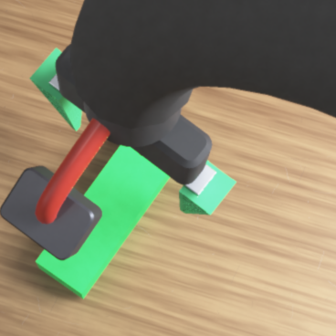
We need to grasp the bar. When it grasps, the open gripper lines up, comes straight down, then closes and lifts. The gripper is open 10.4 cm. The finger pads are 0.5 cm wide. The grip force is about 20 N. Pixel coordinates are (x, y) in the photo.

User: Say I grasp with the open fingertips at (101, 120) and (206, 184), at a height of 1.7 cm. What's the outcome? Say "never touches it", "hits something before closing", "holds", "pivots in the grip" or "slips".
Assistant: holds
